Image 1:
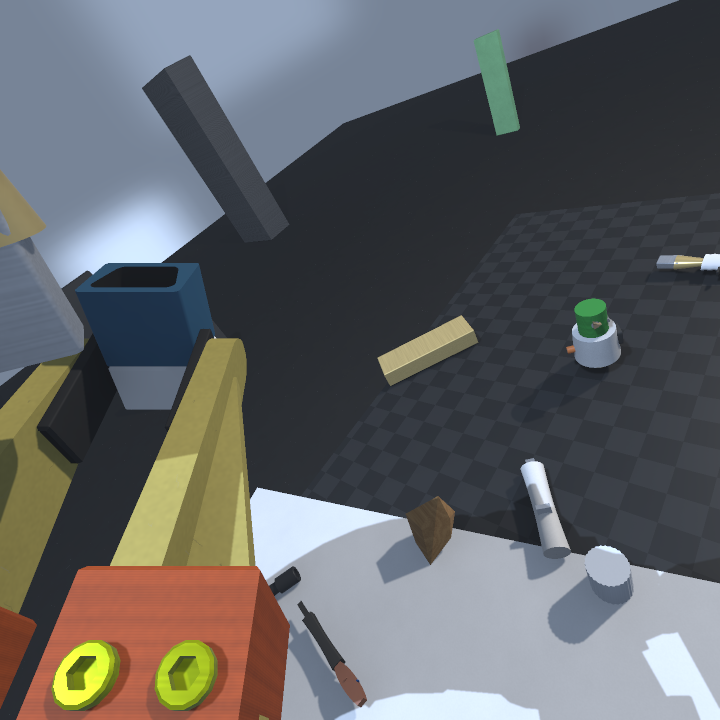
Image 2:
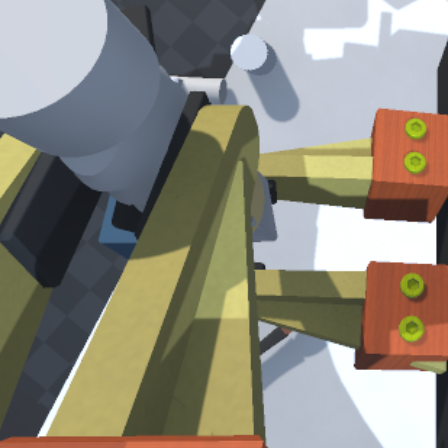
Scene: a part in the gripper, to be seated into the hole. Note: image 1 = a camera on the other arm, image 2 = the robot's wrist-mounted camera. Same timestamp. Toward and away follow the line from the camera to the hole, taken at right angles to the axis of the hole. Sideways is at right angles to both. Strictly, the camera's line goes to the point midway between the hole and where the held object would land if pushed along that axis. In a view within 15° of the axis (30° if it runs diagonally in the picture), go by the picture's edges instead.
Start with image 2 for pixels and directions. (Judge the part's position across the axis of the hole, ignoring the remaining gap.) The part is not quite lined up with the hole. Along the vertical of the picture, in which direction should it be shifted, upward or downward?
Upward
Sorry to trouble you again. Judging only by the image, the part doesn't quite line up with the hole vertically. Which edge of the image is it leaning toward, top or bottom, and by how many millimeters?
Bottom, 2.5 mm
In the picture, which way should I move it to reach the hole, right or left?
left
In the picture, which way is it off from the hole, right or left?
right
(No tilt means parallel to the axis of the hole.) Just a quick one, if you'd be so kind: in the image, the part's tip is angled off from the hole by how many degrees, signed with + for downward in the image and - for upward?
-8°
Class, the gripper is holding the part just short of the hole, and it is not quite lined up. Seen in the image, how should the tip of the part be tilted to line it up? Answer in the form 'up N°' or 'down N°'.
down 8°
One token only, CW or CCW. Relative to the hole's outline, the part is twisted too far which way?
CCW
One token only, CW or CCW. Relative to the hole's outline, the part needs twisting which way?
CW
